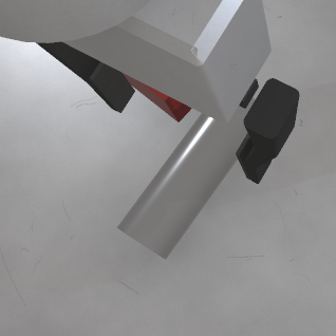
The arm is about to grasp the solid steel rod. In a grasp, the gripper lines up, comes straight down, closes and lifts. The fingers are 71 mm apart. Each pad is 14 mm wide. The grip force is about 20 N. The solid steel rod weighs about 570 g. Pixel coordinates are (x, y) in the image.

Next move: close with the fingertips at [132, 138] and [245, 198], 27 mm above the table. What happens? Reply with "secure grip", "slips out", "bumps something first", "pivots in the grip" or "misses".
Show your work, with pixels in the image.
Way in: clear.
The fingers overlap it by 4 mm from their tips.
They meet a corner or a slope.
That's too steep for friction to hold.
Answer: slips out
